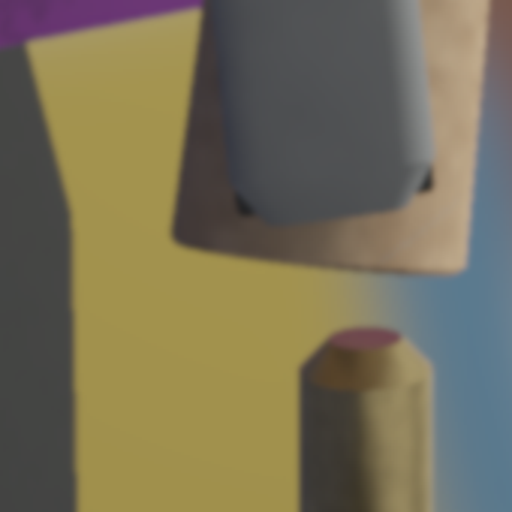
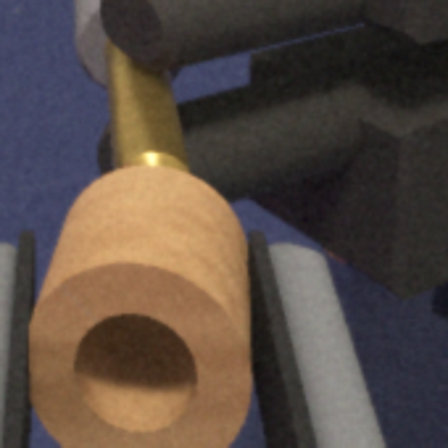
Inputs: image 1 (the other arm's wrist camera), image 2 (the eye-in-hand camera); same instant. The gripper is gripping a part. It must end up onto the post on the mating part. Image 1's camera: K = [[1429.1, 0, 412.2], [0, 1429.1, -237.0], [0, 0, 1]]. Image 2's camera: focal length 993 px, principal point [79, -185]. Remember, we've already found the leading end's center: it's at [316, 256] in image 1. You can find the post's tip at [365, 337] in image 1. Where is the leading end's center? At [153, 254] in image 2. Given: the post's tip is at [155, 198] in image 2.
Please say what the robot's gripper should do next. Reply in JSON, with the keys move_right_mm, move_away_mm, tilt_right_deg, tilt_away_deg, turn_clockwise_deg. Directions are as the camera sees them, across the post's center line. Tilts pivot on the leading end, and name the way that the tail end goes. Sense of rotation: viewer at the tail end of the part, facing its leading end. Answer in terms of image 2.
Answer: {"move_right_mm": 0.7, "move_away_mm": -2.3, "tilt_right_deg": 8, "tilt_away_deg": 8, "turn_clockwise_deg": 0}
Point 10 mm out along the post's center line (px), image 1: [365, 124]
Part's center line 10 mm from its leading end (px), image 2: [141, 332]
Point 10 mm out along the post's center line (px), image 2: [166, 281]
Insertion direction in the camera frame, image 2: [-0.01, -0.20, 0.98]
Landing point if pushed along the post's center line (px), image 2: [150, 224]
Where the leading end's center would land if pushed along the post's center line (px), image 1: [316, 336]
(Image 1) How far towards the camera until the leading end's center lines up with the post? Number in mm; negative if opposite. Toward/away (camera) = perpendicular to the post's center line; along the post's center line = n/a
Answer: 0.3
